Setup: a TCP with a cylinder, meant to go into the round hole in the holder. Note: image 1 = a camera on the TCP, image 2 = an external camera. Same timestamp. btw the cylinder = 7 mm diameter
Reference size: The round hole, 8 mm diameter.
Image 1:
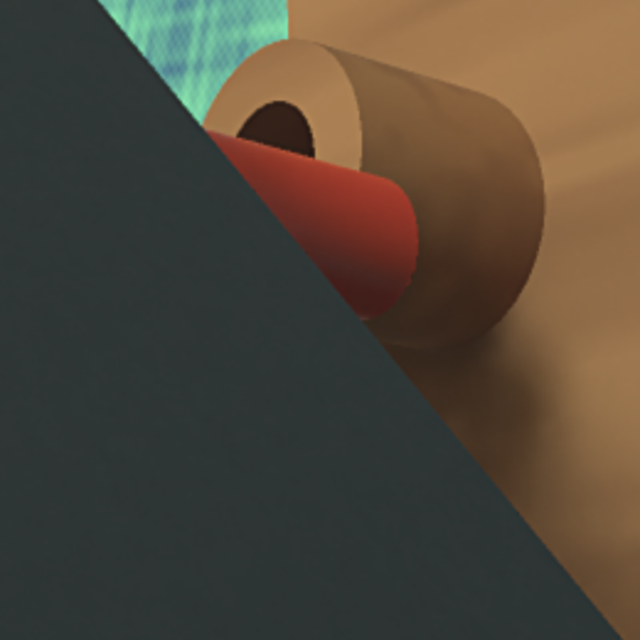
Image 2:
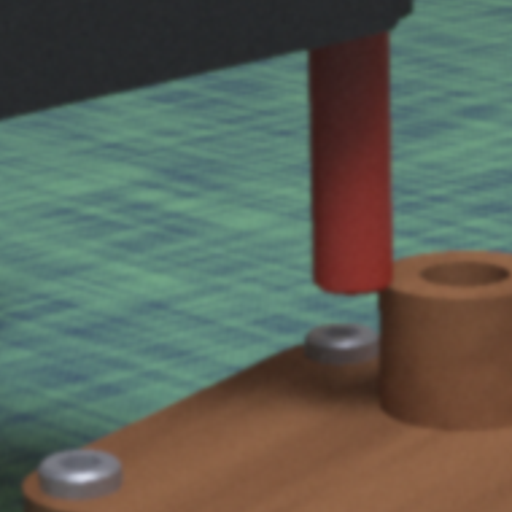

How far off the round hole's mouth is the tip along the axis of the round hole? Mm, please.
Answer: 0.2 mm
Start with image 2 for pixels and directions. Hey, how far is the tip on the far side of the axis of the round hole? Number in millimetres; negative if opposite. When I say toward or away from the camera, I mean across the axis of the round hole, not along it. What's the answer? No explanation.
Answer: -3.9
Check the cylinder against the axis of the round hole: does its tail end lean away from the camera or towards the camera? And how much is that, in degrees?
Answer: 0 degrees
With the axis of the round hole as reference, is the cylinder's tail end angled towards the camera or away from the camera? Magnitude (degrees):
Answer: 0 degrees
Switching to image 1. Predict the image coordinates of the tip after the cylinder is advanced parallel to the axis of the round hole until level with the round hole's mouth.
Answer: (377, 250)
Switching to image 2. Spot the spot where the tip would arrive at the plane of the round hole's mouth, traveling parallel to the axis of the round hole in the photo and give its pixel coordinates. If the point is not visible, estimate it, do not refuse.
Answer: (353, 287)
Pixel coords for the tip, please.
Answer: (353, 286)
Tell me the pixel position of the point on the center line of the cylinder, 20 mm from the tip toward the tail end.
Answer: (348, 58)
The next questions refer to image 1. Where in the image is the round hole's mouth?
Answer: (267, 170)
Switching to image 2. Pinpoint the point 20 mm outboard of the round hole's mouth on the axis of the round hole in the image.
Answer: (462, 48)
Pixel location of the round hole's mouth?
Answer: (464, 274)
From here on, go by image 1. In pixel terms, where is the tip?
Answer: (374, 249)
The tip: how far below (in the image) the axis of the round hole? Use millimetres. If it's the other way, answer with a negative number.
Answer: 2.5
